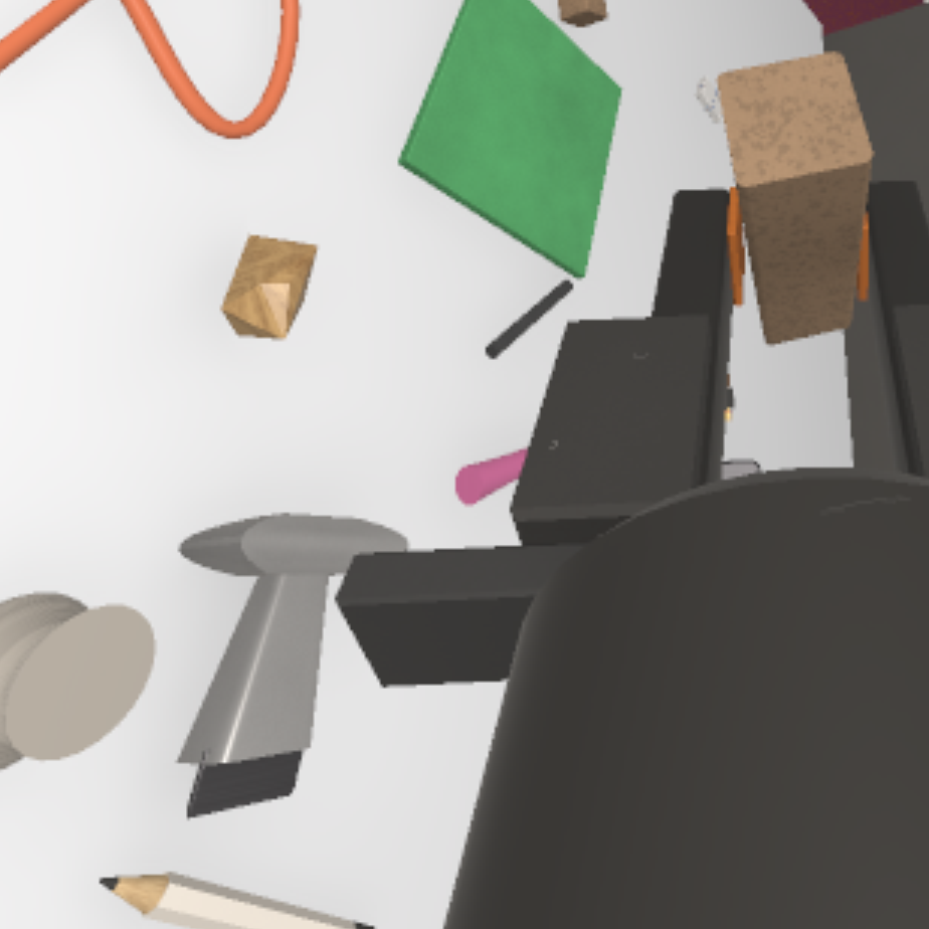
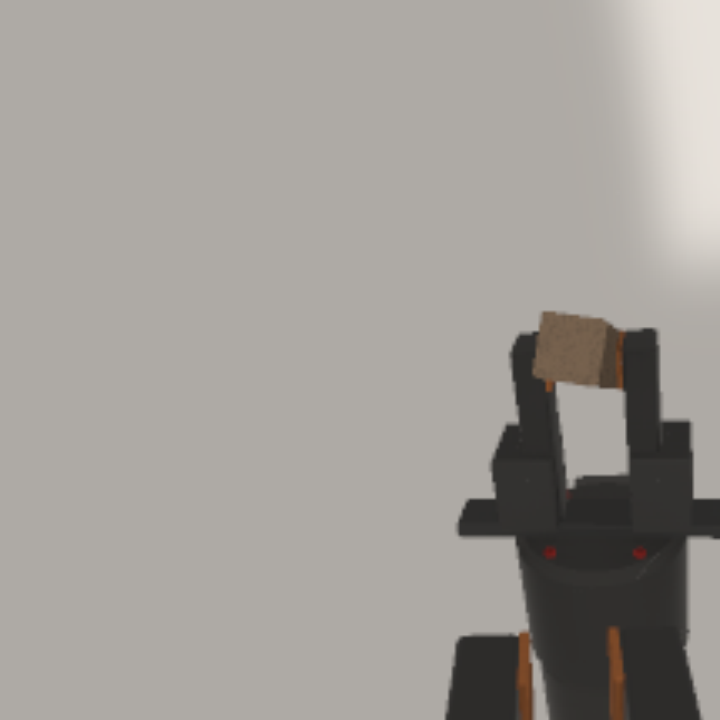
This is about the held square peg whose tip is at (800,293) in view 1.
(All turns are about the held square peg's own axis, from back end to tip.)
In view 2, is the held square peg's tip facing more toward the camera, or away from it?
toward
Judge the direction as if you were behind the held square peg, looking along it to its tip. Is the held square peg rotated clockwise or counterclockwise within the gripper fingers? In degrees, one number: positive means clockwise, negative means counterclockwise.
-10
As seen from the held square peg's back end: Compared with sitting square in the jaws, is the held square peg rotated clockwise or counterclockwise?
counterclockwise
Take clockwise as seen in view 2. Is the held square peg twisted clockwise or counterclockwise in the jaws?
clockwise
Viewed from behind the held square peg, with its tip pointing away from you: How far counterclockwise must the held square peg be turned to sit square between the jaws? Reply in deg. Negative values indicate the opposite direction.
-10
